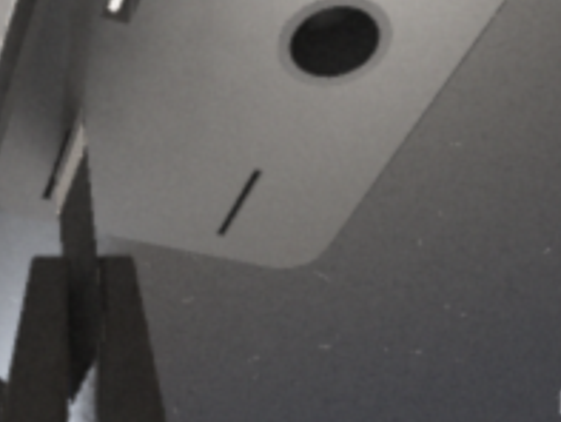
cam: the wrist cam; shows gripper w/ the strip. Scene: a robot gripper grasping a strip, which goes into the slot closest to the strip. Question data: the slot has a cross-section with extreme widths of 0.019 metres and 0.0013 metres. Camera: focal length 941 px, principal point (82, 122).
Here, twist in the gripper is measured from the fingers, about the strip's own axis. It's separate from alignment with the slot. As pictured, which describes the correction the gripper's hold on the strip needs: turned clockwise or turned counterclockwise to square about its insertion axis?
It needs to be turned counterclockwise.
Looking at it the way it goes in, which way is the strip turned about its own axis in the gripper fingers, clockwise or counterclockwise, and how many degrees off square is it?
16° clockwise
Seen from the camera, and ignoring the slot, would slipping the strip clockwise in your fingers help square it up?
No
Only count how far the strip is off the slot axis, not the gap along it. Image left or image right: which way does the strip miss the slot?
Image right
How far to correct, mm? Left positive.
2 mm
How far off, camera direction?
6 mm too close to the camera.
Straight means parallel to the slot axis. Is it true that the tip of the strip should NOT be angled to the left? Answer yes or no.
yes
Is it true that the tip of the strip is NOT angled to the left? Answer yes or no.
no
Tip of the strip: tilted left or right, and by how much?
Left by 4°
